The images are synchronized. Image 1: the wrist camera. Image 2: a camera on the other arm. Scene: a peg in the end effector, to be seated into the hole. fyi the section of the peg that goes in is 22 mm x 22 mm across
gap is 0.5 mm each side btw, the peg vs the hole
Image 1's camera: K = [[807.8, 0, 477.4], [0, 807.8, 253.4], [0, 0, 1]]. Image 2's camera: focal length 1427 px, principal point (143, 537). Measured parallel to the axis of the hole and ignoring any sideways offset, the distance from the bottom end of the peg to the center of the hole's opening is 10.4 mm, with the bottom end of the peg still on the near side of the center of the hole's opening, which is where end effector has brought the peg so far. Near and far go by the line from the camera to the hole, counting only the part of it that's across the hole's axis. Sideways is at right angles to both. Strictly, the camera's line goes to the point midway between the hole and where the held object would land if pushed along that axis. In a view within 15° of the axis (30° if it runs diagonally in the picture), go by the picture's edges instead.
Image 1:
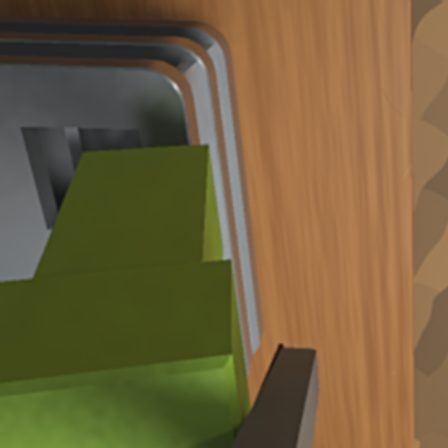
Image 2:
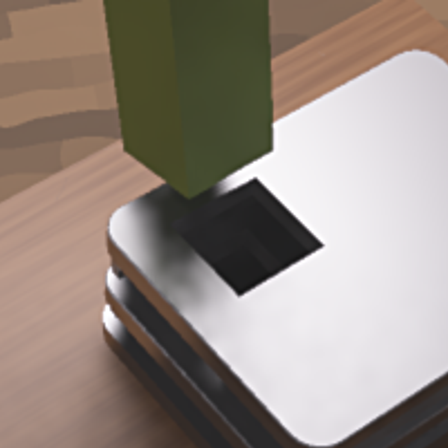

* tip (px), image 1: (156, 201)
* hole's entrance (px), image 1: (91, 181)
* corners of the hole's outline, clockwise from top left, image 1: (20, 126), (138, 129), (157, 232), (47, 230)
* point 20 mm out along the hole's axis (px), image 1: (47, 227)
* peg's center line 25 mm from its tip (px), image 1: (145, 265)
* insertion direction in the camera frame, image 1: [-0.02, -0.49, 0.87]
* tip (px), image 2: (198, 150)
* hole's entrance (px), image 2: (247, 235)
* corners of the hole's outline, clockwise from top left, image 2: (169, 224), (255, 175), (325, 246), (239, 297)
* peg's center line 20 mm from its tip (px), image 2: (190, 64)
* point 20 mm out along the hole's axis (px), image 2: (259, 167)
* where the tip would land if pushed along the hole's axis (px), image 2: (194, 186)
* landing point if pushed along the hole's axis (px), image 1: (173, 179)
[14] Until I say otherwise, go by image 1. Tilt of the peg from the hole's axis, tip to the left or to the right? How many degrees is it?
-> left, 10 degrees
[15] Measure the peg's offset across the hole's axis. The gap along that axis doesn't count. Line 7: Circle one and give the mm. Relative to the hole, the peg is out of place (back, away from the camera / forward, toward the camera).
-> Forward, toward the camera, 12 mm
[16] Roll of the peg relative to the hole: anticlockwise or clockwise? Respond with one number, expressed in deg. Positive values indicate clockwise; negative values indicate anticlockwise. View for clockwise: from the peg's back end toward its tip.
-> 0
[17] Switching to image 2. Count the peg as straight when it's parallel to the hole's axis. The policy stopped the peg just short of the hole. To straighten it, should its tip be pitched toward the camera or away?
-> Its tip should be pitched away from the camera.
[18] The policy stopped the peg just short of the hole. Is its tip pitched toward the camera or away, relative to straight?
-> Its tip is pitched toward the camera.
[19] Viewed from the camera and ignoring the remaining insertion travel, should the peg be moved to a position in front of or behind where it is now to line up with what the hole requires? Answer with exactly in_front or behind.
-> in_front
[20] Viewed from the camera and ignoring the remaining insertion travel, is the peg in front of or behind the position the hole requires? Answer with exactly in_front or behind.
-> behind
